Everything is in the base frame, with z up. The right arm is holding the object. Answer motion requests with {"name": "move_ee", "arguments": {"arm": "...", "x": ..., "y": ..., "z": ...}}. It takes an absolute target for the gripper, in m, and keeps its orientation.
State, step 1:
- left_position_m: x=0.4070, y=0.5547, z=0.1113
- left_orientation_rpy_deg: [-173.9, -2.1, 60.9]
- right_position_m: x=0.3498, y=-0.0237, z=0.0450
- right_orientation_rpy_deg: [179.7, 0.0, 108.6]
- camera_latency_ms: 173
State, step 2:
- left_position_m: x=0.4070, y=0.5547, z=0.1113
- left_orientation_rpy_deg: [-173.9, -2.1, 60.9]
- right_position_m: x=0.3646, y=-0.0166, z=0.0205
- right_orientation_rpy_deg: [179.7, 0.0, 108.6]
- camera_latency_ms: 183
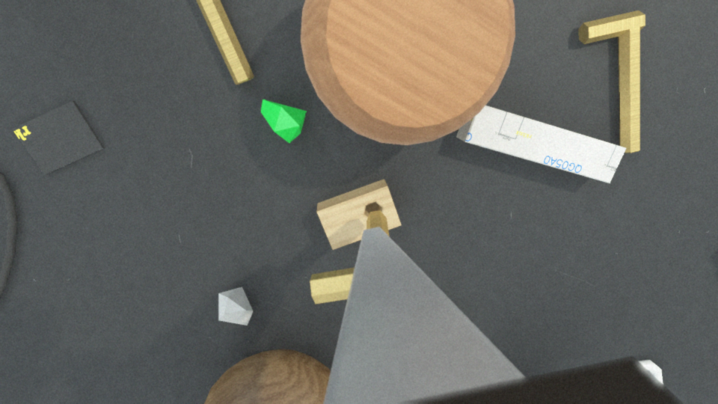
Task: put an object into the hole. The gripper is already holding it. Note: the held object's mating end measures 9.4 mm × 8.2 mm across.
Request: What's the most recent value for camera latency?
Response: 183 ms
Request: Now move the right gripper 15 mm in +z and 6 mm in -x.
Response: {"name": "move_ee", "arguments": {"arm": "right", "x": 0.3586, "y": -0.0166, "z": 0.0355}}
